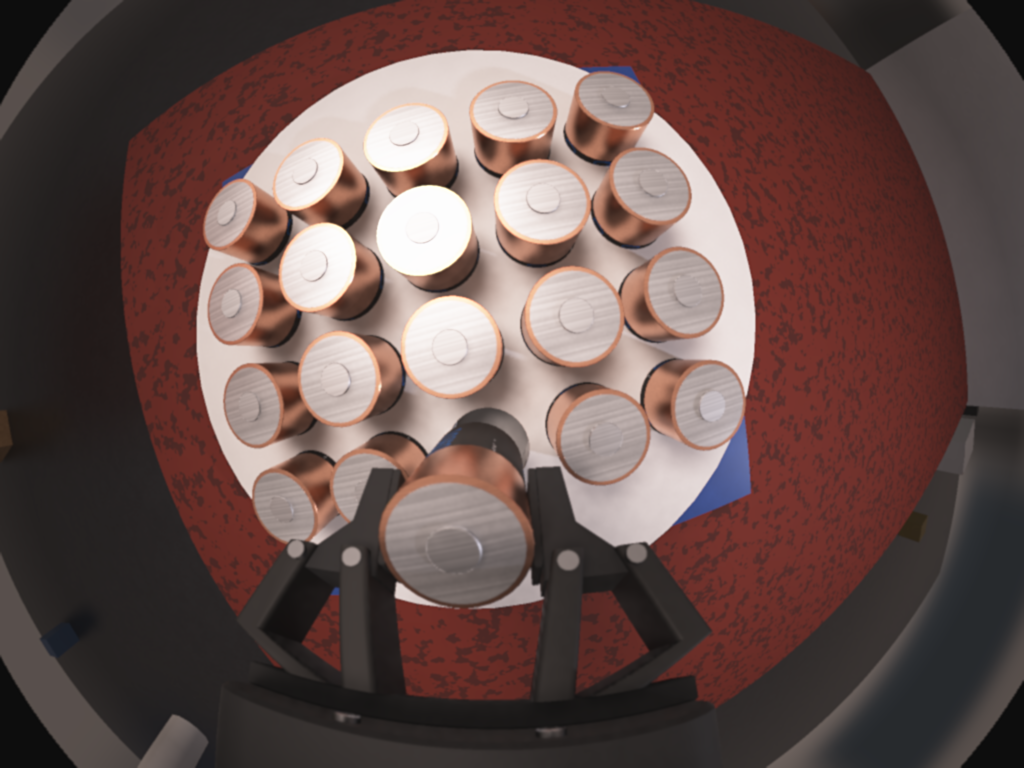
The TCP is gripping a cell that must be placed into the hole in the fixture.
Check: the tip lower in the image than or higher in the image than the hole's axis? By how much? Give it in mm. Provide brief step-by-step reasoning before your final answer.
Tip at (477, 466), hole at (488, 448)
Gap along the axis ≈ 16.8 mm
Pushed straight in, it lands at (480, 454)
Its miss has a component of 5.8 px down in the image
Scale that way ≈ 2.36 px/mm
Offset = 5.8 / 2.36 = 2.5 mm
Final answer: lower, 2.5 mm
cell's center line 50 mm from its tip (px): (460, 526)
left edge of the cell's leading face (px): (433, 465)
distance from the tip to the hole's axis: 3.9 mm
